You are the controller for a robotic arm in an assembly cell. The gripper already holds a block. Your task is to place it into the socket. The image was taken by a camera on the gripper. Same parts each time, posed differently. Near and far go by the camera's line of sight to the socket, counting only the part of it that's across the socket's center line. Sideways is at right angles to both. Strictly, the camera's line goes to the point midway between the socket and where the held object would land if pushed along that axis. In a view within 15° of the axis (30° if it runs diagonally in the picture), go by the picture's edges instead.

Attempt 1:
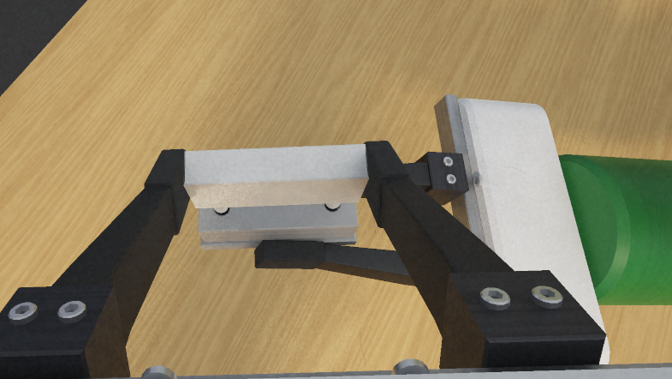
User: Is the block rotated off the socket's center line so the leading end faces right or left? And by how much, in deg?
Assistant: 0°
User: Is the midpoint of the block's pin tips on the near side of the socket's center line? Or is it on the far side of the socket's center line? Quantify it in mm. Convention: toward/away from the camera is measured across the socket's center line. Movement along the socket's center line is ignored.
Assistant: 0 mm
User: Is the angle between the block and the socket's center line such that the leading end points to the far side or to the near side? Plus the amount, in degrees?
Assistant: 0°
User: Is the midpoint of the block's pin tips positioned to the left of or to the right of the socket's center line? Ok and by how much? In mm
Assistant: 0 mm
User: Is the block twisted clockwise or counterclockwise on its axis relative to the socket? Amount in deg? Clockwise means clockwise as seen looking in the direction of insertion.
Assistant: 0°
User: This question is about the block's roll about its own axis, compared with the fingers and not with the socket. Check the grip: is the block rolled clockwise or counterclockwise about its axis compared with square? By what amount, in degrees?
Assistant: 0°
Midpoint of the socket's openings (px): x=276, y=205

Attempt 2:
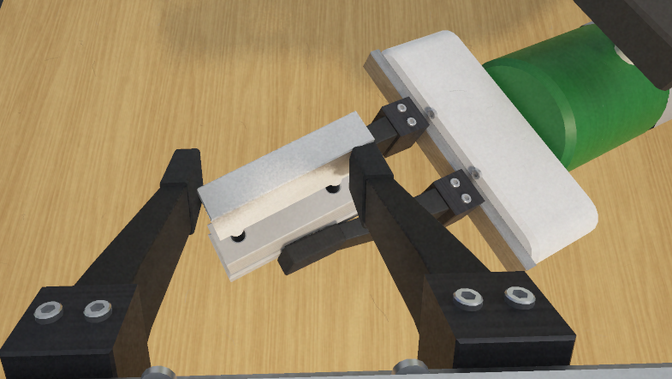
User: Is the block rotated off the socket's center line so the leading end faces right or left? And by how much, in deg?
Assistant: 0°
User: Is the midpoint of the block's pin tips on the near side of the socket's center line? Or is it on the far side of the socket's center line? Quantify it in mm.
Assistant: 0 mm
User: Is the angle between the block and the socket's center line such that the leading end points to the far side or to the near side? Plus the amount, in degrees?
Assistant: 0°
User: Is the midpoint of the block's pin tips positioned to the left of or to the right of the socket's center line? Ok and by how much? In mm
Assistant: 0 mm
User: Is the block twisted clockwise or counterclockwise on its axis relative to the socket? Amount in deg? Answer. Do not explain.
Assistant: 0°
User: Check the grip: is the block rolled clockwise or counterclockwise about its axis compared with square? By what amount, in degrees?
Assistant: 26° counterclockwise
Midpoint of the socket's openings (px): x=285, y=209

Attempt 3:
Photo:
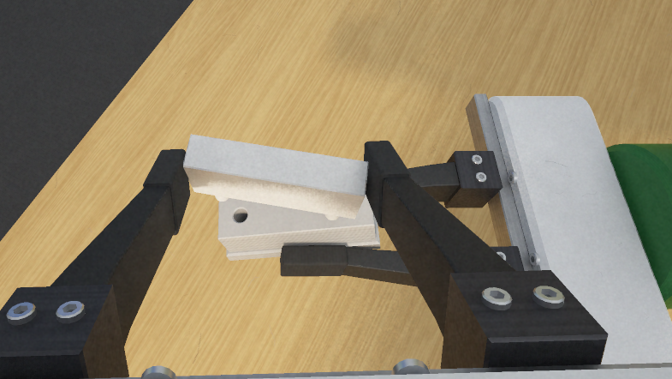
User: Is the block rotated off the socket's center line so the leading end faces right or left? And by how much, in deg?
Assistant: 7° left
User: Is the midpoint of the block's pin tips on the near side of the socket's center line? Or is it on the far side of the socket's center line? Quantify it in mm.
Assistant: 2 mm to the far side
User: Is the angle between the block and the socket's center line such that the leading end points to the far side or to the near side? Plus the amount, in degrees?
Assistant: 9° to the far side
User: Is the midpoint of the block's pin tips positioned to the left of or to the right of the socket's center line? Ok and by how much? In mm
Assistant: 4 mm left
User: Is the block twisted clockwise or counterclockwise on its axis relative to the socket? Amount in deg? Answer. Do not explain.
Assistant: 12° clockwise
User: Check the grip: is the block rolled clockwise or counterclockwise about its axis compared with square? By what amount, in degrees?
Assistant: 12° clockwise
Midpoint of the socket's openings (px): x=292, y=209

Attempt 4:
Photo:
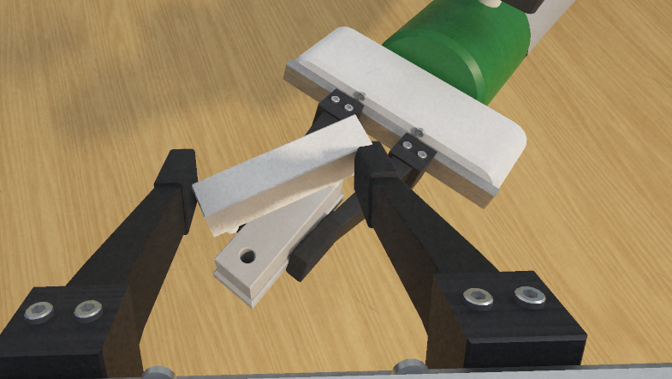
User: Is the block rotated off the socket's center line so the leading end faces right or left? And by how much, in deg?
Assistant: 1° right
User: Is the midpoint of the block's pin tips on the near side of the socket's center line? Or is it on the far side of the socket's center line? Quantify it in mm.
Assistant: 0 mm
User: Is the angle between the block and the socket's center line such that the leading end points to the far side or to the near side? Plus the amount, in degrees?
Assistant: 7° to the far side
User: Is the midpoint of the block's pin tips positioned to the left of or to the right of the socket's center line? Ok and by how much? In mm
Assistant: 0 mm
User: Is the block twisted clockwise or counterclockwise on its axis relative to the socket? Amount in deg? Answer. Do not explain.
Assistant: 26° clockwise
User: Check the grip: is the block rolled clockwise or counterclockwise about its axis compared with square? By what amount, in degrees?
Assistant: 23° counterclockwise
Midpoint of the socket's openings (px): x=281, y=216

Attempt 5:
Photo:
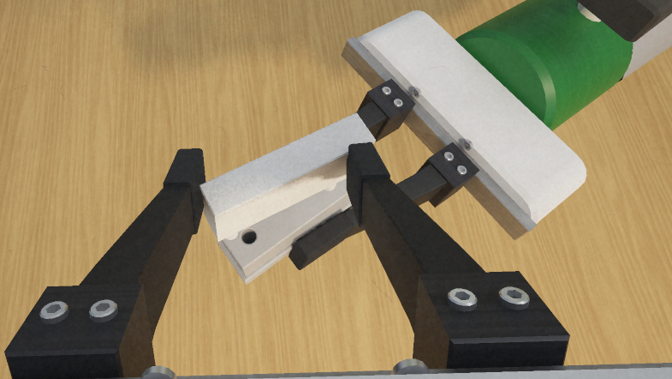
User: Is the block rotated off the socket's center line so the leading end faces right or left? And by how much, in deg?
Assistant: 4° left
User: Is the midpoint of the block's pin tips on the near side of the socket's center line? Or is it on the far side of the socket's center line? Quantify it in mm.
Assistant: 4 mm to the near side
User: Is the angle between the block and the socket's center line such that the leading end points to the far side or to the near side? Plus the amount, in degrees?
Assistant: 3° to the near side
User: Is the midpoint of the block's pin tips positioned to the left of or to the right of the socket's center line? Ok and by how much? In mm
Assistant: 4 mm left
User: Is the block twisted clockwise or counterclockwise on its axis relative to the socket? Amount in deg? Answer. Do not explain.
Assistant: 8° clockwise
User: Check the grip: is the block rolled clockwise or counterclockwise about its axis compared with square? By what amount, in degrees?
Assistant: 27° counterclockwise
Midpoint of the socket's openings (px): x=292, y=204

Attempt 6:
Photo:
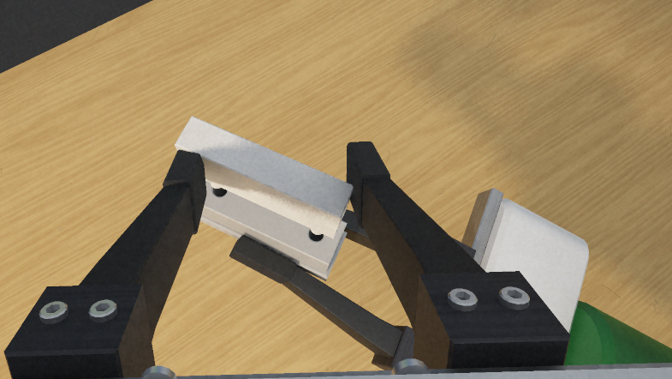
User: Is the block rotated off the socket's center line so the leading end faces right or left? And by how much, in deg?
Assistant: 0°
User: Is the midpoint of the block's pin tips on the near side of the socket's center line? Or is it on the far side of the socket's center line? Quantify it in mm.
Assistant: 0 mm
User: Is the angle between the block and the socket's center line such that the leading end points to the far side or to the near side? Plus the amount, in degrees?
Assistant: 0°
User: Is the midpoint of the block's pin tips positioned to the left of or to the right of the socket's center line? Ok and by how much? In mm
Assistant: 0 mm
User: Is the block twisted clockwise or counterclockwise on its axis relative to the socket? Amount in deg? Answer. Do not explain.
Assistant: 0°
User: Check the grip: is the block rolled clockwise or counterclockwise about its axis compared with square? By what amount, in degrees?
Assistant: 28° clockwise
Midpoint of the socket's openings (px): x=267, y=211

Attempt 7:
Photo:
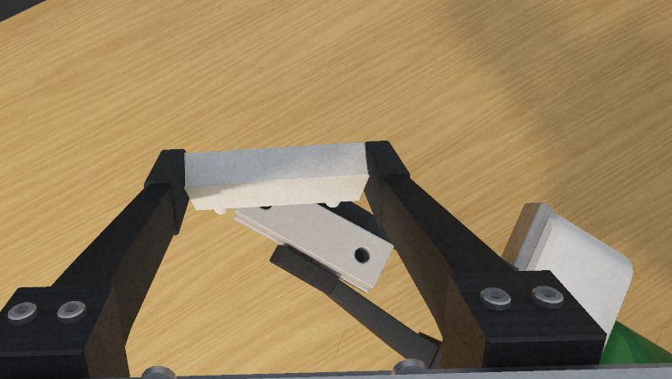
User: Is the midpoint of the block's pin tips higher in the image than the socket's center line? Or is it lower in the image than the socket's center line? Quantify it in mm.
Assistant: 8 mm higher
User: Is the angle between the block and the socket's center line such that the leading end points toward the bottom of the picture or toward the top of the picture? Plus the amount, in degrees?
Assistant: 9° down
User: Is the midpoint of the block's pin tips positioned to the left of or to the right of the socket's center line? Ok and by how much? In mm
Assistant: 14 mm left
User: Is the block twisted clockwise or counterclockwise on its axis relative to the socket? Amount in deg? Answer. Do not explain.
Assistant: 32° counterclockwise
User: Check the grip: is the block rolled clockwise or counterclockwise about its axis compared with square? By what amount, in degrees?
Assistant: 1° counterclockwise
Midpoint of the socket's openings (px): x=313, y=227

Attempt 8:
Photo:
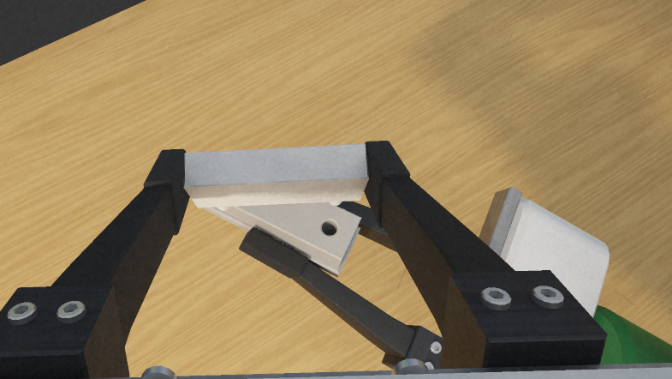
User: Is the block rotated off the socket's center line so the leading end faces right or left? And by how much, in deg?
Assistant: 2° right
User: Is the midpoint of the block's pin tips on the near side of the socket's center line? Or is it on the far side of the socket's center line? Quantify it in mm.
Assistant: 0 mm
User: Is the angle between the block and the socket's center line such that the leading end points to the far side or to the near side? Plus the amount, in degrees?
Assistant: 2° to the far side
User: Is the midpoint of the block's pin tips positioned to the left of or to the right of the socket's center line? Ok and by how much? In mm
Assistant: 0 mm
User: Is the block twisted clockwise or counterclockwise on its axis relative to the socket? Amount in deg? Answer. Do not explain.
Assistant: 29° counterclockwise
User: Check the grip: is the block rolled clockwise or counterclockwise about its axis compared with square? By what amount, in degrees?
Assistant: 0°
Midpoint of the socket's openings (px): x=279, y=203
